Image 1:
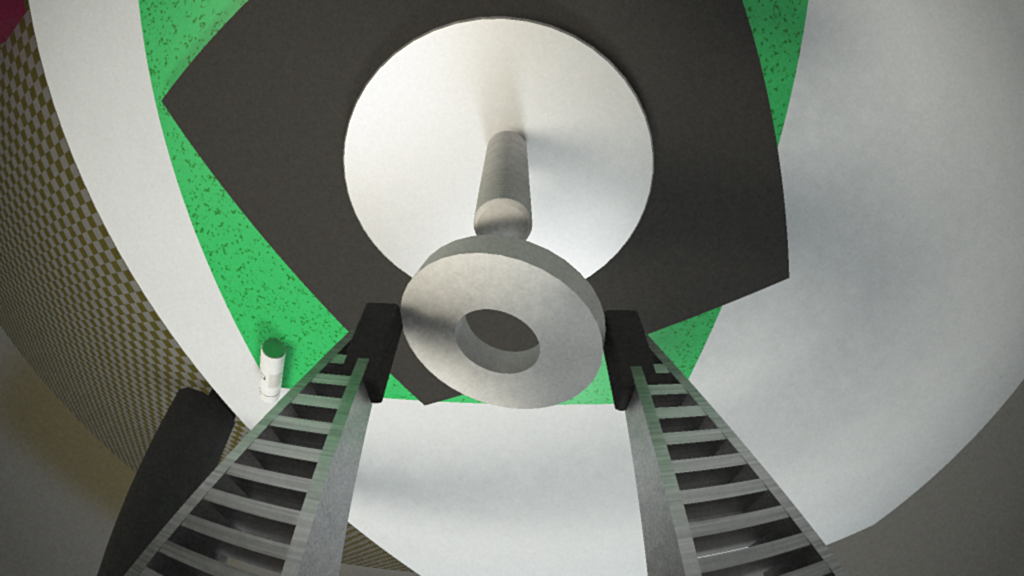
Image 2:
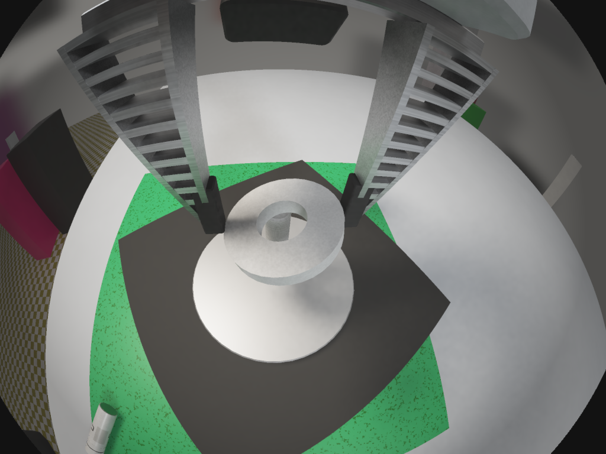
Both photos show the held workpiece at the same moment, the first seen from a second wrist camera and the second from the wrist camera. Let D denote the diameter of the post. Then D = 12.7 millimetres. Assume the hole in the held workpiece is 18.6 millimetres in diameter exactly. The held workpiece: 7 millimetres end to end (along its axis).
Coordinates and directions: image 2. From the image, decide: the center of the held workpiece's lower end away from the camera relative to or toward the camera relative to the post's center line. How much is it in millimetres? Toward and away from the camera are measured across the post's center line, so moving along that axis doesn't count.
Toward, 19 mm
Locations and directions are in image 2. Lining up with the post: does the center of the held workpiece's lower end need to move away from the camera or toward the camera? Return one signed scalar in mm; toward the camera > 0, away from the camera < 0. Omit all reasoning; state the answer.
-19
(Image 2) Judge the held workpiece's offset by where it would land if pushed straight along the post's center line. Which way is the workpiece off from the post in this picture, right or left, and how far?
Right, 3 mm
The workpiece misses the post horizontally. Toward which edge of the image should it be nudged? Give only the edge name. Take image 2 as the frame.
left
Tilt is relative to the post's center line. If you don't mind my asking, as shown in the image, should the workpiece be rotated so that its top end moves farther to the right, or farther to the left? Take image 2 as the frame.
Its top end should move 14° farther to the right.
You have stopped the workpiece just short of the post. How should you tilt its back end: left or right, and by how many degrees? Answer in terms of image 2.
Right, 14°
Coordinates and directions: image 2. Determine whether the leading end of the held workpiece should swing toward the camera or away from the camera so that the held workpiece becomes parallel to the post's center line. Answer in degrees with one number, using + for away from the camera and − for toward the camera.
-1
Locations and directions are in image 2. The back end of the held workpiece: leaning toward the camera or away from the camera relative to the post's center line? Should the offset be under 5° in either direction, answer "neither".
neither
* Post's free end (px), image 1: [502, 227]
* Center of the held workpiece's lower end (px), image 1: [505, 321]
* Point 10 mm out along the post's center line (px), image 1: [501, 253]
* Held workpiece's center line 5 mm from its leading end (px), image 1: [499, 337]
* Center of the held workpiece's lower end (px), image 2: [285, 231]
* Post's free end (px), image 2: [278, 210]
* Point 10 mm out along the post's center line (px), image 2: [278, 194]
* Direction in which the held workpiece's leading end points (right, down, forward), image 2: [0.15, 0.59, 0.79]
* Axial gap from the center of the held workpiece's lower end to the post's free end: 9 mm
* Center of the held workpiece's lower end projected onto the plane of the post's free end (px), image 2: [284, 243]
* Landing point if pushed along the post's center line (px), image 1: [505, 296]
